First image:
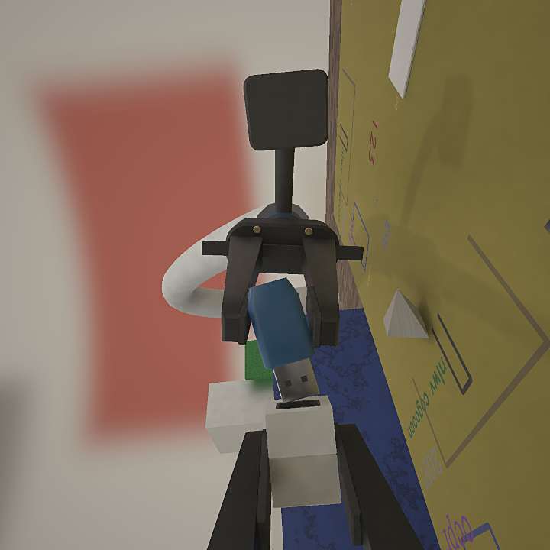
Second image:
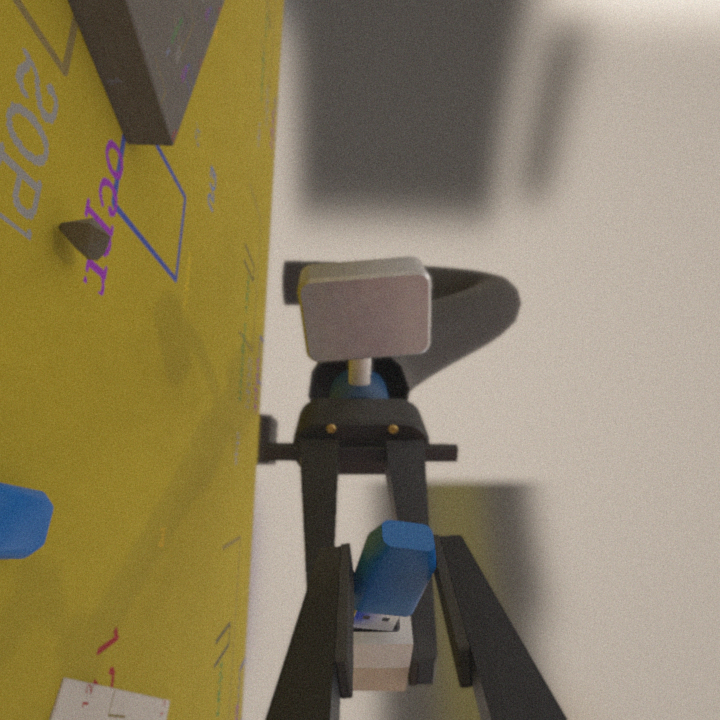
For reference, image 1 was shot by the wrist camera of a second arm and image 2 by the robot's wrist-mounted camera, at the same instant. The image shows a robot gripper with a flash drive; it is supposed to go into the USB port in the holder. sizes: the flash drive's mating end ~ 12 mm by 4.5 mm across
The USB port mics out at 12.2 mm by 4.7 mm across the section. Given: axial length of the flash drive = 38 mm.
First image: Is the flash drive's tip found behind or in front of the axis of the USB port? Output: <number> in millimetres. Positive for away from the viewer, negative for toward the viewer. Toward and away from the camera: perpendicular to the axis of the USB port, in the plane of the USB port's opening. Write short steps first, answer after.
The first image: leading end at (301, 396), USB port at (297, 404)
The second image: leading end at (370, 621), USB port at (374, 620)
Let g be the gap along the axis, d the offset away from the first image's camera, and s the offset to the right in the first image
s ≈ 1.3 mm
In the first image it looks 2.2 mm out along the axis: 0.95 g + 0.32 d = 2.2
In the second image it looks -0.3 mm out along the axis: 0.47 g - 0.88 d - 0.11 s = -0.3
Solving: g = 1.9 mm, d = 1.2 mm
=> 1.2
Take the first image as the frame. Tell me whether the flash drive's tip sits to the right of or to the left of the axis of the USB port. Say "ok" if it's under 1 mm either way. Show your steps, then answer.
Leading end at (301, 396), USB port at (297, 404)
Gap along the axis ≈ 1.9 mm
Pushed straight in, it lands at (301, 402)
Its miss has a component of 4.0 px to the right
Scale that way ≈ 3.16 px/mm
Offset = 4.0 / 3.16 = 1.3 mm
=> Right
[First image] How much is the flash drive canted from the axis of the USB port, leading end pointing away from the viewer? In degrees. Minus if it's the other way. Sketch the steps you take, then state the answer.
If it were straight, the flash drive would be seen about 72° from end-on
It's seen about 73° from end-on
Its back end leans 73 - 72 = 1° away from the viewer, so its leading end points toward the viewer
=> -1
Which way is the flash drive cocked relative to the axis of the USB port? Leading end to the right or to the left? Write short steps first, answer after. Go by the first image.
Leading end at (301, 396)
30 mm back along its center line: (274, 306)
If it were straight, that would be at (292, 302)
The difference has a component of 17.9 px to the left
At about 3.1 px/mm, that's 17.9 / 3.1 = 5.8 mm
Its back end leans asin(5.8 / 30) = 11° that way, so its leading end points to the right
=> Right
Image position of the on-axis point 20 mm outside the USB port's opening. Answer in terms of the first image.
(291, 340)
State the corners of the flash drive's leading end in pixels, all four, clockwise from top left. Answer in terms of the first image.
(283, 399), (318, 389), (319, 393), (283, 404)
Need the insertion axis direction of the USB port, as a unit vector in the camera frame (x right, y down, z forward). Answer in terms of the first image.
[0.09, 1.00, -0.04]
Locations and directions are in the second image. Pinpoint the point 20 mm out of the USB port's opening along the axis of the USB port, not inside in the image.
(378, 578)
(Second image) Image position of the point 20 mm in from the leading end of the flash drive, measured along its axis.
(388, 579)
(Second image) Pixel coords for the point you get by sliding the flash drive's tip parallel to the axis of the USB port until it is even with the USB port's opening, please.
(370, 624)
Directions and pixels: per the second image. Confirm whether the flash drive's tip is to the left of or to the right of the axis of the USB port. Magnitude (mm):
1.1 mm left
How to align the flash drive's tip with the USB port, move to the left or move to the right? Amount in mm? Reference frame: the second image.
1.1 mm right
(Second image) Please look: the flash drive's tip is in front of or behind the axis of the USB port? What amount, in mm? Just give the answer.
1.4 mm in front
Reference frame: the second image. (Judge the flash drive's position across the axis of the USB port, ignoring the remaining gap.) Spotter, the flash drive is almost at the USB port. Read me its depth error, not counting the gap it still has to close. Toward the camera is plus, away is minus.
+1.4 mm
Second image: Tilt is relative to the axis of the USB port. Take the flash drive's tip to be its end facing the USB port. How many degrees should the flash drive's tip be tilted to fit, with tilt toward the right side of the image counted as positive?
11°
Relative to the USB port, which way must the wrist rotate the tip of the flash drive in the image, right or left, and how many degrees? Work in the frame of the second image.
Right, 11 degrees
